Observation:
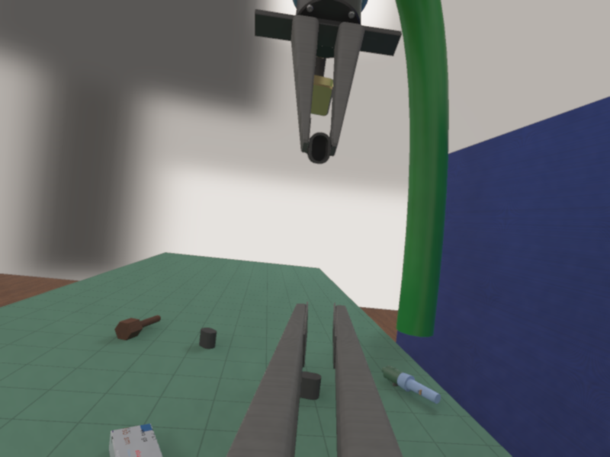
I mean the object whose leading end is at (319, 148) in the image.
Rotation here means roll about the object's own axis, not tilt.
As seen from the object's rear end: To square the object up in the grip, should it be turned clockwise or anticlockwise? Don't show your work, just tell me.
anticlockwise
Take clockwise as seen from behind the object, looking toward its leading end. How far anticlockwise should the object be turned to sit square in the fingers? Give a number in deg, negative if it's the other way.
+4
